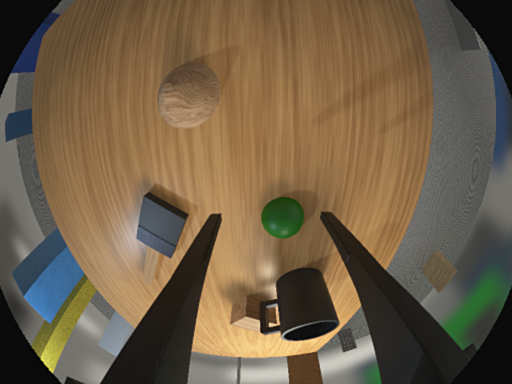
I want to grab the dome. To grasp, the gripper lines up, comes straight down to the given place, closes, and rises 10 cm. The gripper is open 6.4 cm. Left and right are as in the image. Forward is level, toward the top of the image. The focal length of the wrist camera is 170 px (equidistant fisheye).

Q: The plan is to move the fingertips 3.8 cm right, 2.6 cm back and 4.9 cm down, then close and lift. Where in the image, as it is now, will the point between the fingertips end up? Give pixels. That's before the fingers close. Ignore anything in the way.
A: (305, 212)

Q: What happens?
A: A finger hits the dome on the way in.

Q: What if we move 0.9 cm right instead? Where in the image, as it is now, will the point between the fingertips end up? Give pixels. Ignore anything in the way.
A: (285, 216)

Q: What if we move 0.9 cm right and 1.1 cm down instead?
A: (283, 207)

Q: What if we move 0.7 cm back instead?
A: (271, 226)

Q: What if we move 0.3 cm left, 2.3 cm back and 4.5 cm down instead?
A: (264, 212)
